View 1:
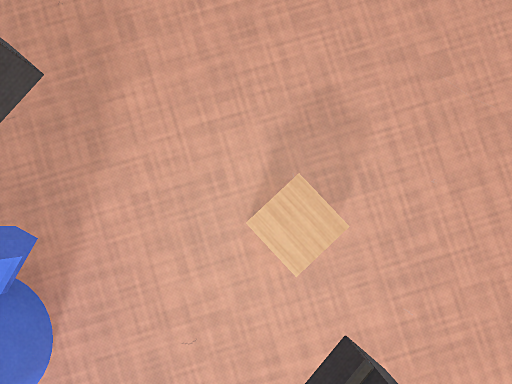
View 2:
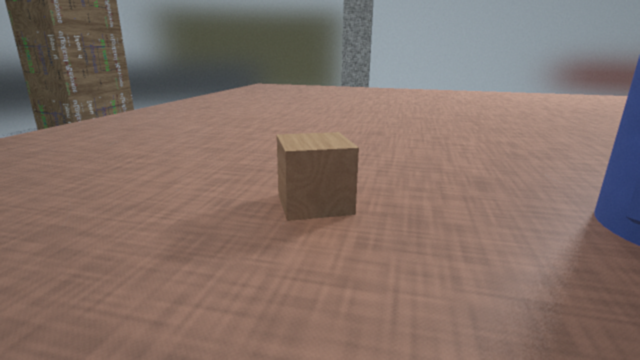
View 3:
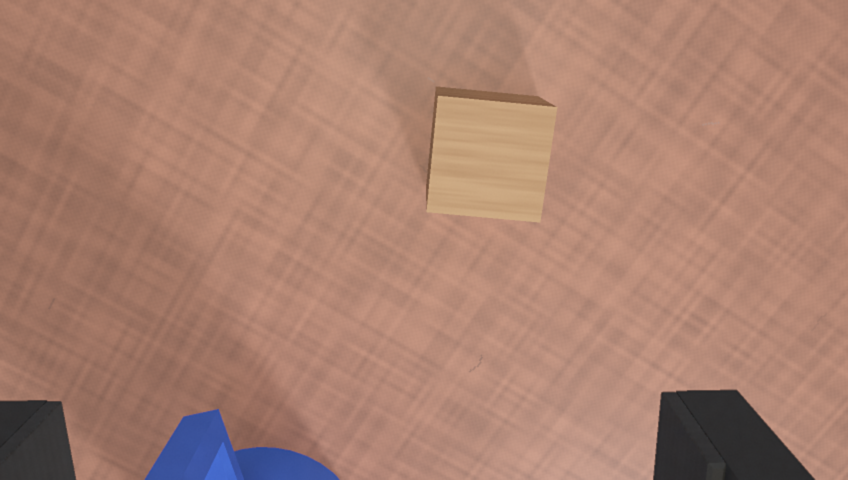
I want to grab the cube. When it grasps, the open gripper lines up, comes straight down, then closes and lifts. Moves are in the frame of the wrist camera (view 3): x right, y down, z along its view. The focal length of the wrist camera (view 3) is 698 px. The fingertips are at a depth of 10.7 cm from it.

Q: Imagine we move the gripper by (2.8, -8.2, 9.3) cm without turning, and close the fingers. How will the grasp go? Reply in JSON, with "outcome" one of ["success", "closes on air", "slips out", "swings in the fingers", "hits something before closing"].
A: {"outcome": "success"}

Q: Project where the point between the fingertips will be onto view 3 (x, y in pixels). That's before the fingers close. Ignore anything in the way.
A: (489, 72)

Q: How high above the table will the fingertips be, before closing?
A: 1.5 cm
